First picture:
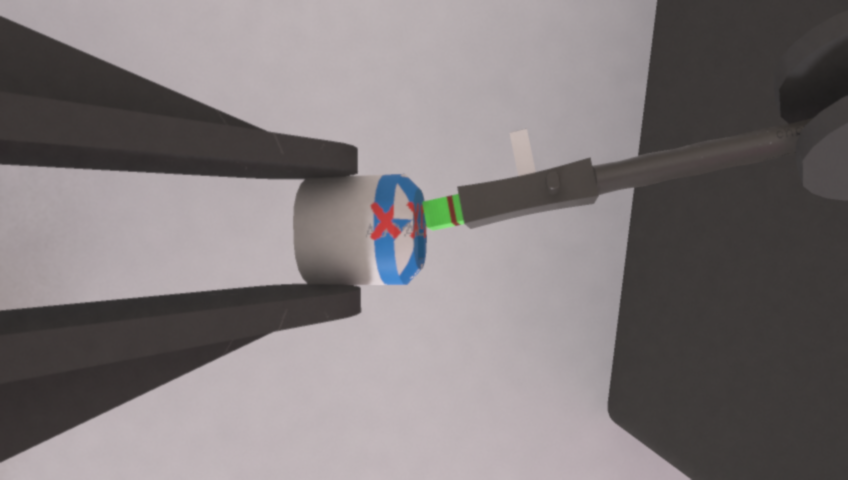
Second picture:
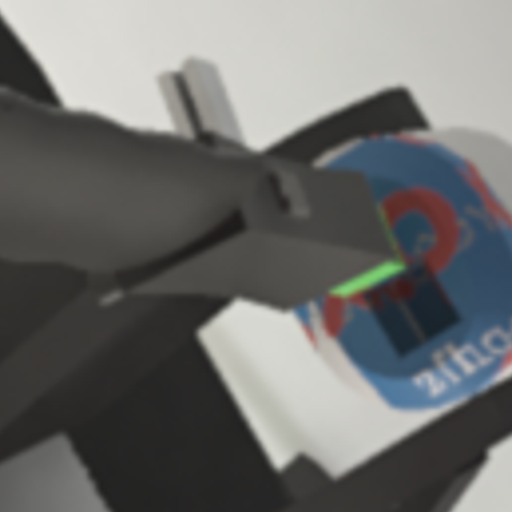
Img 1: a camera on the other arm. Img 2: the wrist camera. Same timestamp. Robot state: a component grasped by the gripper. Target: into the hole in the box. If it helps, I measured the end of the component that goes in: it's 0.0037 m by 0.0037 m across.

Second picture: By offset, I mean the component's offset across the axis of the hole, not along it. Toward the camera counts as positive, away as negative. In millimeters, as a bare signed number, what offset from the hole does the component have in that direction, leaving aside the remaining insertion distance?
-1.2

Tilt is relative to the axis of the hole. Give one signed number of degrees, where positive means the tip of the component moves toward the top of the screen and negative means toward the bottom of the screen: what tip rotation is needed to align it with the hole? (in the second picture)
10

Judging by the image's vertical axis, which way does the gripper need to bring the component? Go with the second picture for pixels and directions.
Down

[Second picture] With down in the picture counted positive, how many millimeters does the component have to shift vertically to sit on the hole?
3.7 mm

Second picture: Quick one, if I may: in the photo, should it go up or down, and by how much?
Down, 3.7 mm

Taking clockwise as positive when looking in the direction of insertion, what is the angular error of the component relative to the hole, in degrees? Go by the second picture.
6°
